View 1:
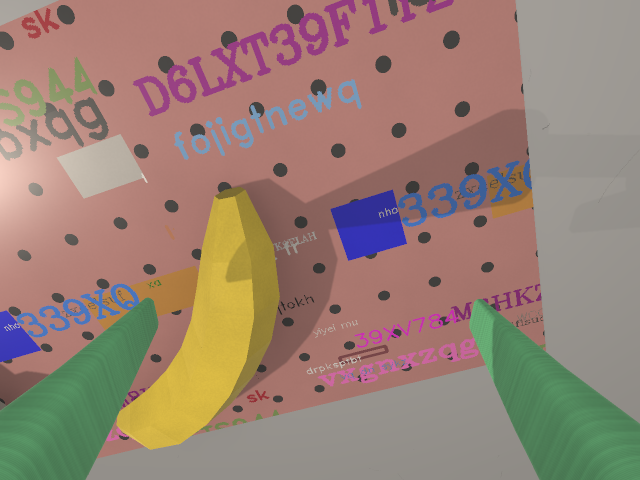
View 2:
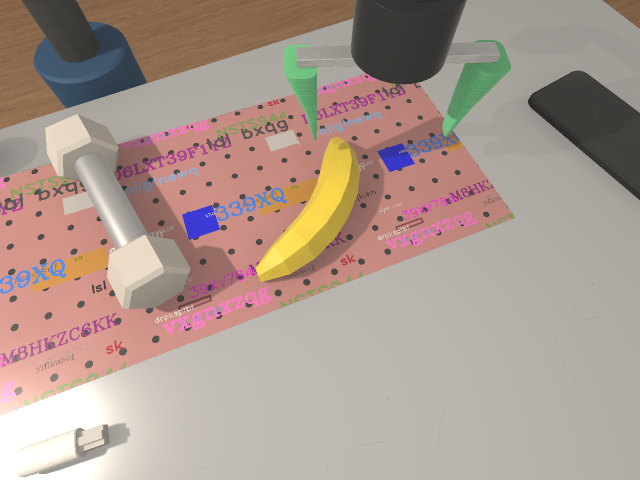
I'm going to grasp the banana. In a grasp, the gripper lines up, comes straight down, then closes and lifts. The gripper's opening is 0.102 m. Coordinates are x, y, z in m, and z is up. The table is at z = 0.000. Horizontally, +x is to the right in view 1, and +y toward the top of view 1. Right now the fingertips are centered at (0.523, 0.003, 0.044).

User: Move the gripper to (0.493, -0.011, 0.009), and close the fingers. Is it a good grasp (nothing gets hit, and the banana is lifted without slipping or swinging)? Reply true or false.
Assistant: true

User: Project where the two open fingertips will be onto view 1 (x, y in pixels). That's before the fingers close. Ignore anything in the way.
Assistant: (120, 286) and (363, 287)
